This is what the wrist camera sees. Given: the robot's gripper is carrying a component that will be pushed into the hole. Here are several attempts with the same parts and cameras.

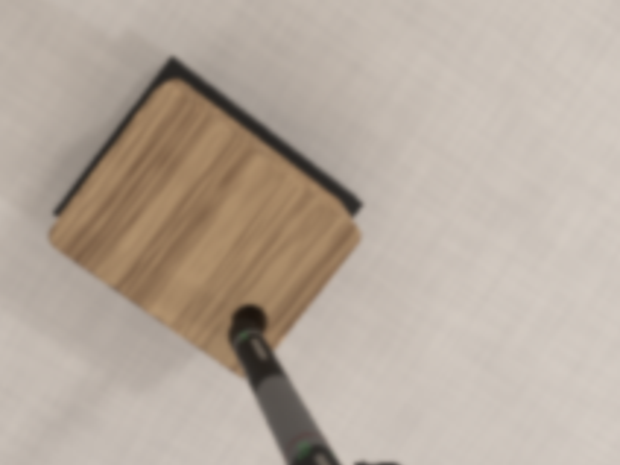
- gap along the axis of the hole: 3.2 mm

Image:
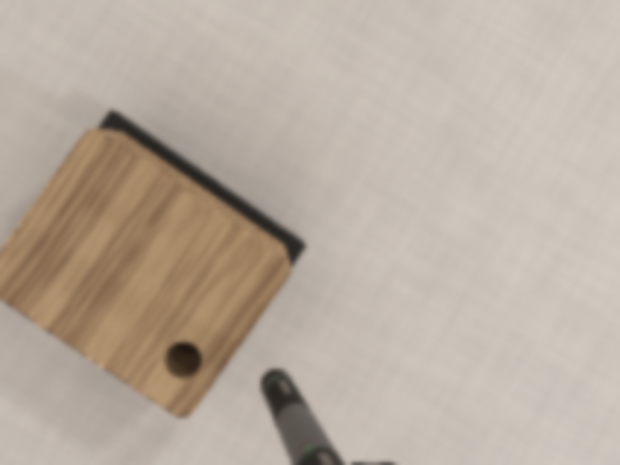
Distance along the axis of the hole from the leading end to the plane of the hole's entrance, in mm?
Hard to tell when looking along the axis: about 0 to 17 mm. A look from the side would settle it.
